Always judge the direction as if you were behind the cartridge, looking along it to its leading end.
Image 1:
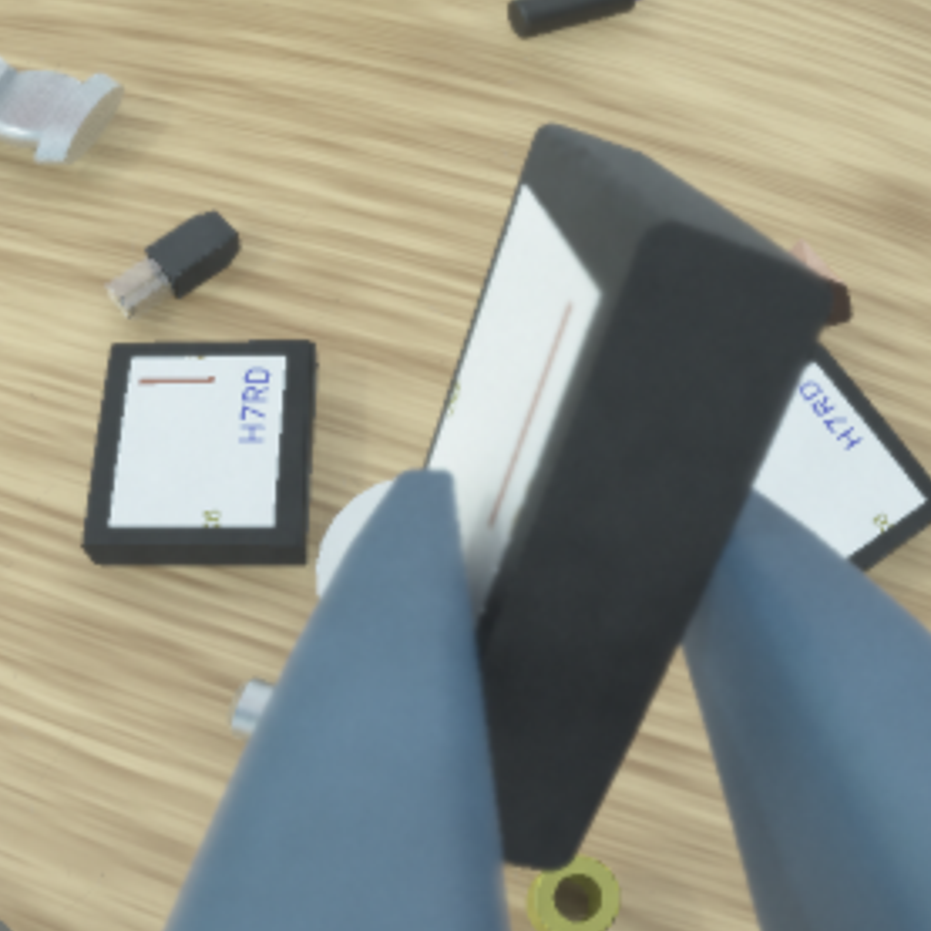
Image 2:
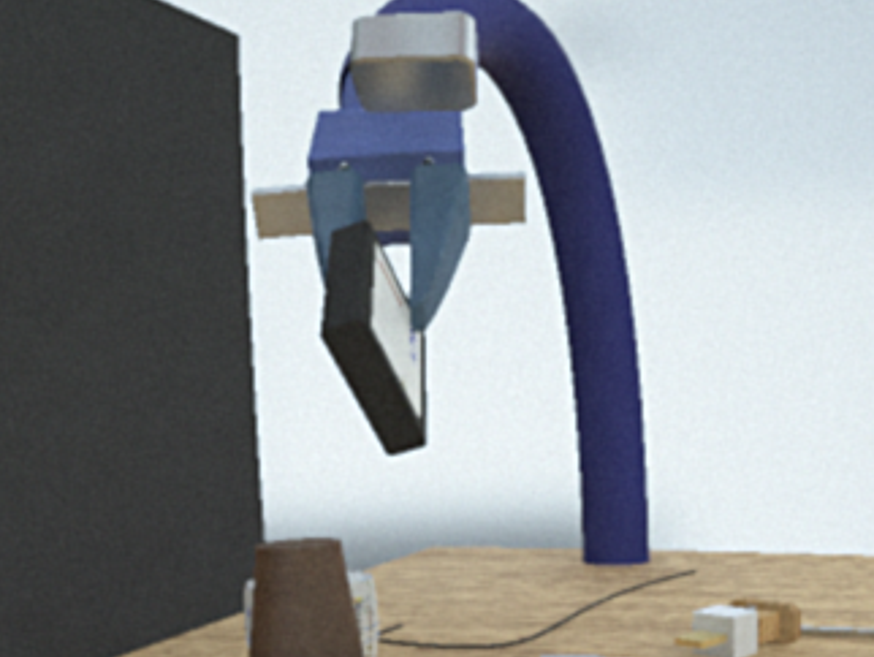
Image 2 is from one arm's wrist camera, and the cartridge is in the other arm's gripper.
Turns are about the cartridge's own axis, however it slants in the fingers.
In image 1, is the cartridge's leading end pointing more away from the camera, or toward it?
Away

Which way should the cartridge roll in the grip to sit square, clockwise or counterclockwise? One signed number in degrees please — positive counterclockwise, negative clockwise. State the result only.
17

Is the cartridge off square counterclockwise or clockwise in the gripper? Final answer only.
Clockwise
